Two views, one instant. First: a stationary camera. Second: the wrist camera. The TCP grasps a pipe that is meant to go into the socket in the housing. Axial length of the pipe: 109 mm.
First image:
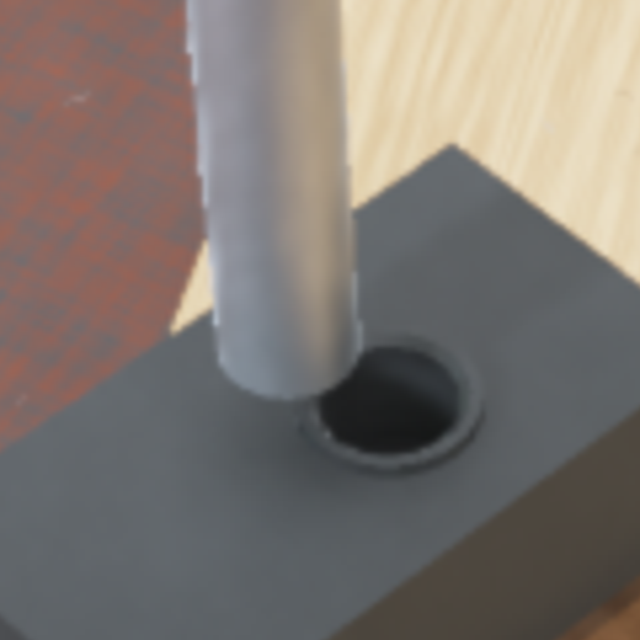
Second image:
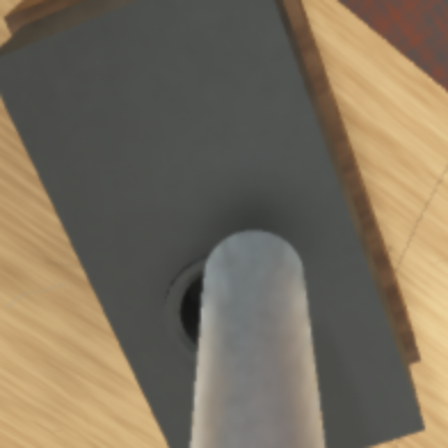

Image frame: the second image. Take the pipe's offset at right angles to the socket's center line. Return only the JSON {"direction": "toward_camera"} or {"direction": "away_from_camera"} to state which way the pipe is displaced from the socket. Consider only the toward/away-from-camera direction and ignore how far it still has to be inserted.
{"direction": "toward_camera"}

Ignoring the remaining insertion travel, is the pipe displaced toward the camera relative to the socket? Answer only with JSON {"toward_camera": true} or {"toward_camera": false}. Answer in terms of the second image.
{"toward_camera": true}

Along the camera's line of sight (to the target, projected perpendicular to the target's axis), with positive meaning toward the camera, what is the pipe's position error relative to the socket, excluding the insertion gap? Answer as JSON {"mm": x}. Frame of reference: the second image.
{"mm": 11}

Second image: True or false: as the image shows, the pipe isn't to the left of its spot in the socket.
True

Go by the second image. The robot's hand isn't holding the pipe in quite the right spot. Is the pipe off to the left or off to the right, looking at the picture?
It's off to the right.

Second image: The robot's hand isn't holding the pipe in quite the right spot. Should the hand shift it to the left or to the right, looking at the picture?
It should shift it to the left.
